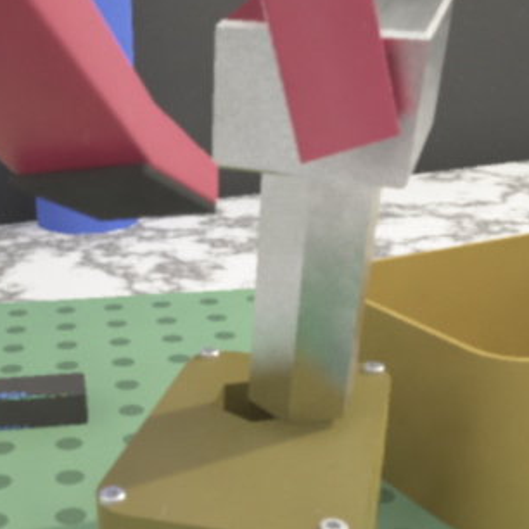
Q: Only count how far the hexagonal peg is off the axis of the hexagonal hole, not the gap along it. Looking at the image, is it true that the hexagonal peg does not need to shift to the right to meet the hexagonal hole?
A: Yes

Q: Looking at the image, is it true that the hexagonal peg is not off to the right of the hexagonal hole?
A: No

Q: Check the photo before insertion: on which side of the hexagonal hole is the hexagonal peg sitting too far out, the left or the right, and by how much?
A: The right, 10 mm

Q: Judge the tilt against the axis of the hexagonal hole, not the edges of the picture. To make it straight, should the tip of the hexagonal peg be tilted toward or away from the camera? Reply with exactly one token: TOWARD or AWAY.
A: TOWARD

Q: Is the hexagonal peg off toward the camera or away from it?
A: toward

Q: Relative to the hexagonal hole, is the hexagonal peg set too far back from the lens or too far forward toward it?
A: Too far forward toward the lens, 5 mm.

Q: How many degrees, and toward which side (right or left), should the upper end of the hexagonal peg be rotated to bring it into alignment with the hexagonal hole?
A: 2° to the left

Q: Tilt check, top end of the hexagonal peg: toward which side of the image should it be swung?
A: Left

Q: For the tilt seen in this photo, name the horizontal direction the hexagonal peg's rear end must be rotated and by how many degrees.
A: Left, 2°

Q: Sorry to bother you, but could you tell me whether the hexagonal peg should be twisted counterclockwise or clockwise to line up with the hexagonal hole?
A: Counterclockwise

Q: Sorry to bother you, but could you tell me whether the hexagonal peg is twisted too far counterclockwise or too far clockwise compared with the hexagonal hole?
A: Clockwise
